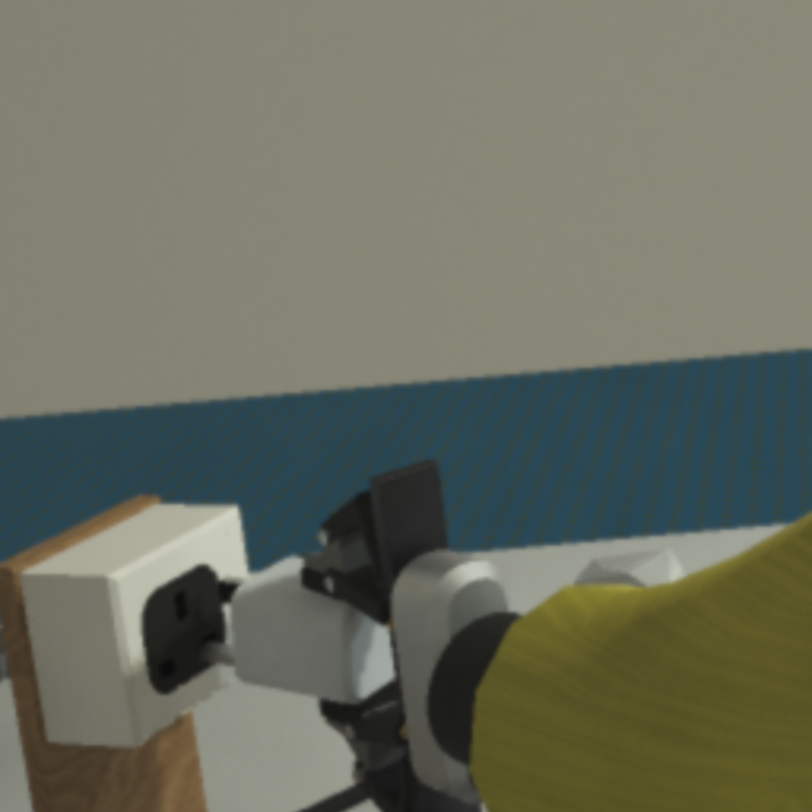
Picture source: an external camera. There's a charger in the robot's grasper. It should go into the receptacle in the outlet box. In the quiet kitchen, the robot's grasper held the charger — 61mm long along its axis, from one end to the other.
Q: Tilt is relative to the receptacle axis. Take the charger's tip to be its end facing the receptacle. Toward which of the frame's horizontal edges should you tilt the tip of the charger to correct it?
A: Toward the bottom edge
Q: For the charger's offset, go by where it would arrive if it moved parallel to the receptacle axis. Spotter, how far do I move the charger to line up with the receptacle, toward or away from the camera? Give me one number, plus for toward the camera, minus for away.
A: +7.0 mm
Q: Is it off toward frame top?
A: Yes
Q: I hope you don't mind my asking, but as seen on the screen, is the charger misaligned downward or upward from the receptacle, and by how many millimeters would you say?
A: Upward, 6.2 mm
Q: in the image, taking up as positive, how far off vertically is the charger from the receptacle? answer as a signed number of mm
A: +6.2 mm
